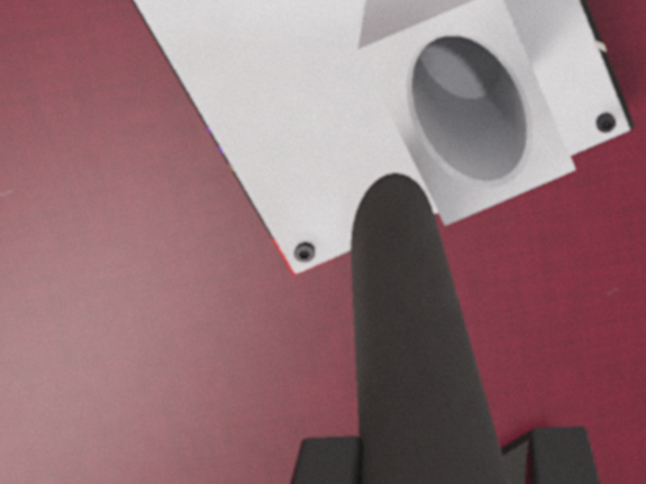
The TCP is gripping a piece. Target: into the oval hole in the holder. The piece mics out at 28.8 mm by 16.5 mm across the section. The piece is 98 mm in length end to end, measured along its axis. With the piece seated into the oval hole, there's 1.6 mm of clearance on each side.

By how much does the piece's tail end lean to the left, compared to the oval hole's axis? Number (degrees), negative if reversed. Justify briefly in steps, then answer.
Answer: Tip at (394, 244)
50 mm back along its center line: (423, 427)
If it were straight, that would be at (390, 464)
The difference has a component of 36.5 px to the right
At about 7.84 px/mm, that's 36.5 / 7.84 = 4.7 mm
Its tail end leans asin(4.7 / 50) = 5° that way, so its tip points to the left
=> -5
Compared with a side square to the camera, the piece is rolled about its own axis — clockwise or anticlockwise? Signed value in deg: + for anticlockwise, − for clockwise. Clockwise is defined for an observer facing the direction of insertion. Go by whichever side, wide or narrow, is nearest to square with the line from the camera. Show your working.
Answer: Across its tip, its midline runs from (350, 248) to (437, 239)
Square to the camera, that would run from (351, 253) to (437, 234)
So it's rolled about 8° clockwise
=> -8
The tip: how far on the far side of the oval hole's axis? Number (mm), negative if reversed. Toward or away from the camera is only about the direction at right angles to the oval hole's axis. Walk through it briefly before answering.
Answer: Tip at (394, 244), oval hole at (470, 112)
Gap along the axis ≈ 4.6 mm
Pushed straight in, it lands at (394, 230)
Its miss has a component of 110.3 px further from the camera
Scale that way ≈ 4.67 px/mm
Offset = 110.3 / 4.67 = 23.6 mm
=> 23.6
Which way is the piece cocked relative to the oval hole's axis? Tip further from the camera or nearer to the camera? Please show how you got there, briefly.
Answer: If it were straight, the piece would be seen about 33° from end-on
It's seen about 28° from end-on
Its tail end leans 33 - 28 = 5° nearer to the camera, so its tip points further from the camera
=> further
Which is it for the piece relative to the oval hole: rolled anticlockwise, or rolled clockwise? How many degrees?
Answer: clockwise, 24°
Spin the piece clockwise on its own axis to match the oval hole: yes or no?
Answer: no
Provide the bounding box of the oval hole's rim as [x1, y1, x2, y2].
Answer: [411, 36, 527, 183]
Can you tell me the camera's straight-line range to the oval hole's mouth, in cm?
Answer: 15.3 cm
